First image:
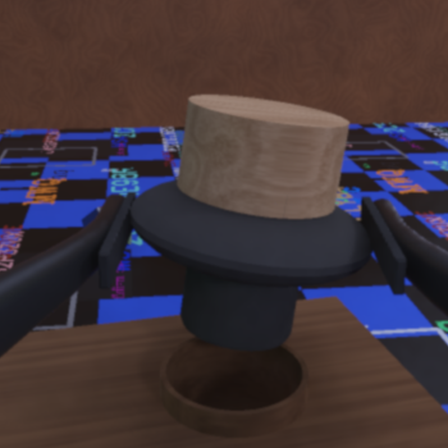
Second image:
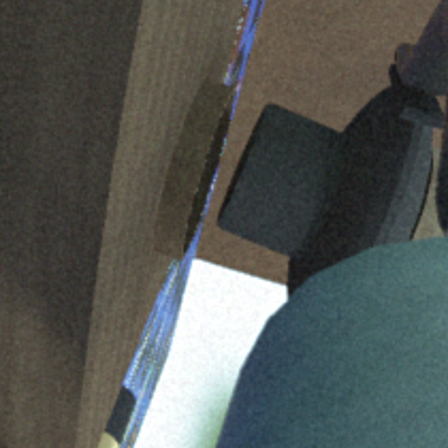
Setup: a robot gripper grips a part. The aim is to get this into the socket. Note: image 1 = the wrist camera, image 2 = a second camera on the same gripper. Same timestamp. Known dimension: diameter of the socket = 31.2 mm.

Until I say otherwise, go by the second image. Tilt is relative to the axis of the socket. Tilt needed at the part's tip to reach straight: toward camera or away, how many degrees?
Away, 6°

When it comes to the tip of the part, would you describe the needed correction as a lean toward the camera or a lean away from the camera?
Away

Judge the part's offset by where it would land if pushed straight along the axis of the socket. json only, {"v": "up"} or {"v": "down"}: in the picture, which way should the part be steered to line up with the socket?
{"v": "down"}

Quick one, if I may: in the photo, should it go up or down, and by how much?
Down, 3.7 mm

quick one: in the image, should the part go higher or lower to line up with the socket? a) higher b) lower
b

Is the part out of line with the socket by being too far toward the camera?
No

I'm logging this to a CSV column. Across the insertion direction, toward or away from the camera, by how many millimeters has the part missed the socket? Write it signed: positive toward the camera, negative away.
-11.2

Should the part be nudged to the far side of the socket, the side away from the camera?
No

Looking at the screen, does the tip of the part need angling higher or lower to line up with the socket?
Lower

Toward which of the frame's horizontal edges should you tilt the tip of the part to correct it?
Toward the bottom edge

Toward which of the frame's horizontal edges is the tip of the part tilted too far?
Toward the top edge
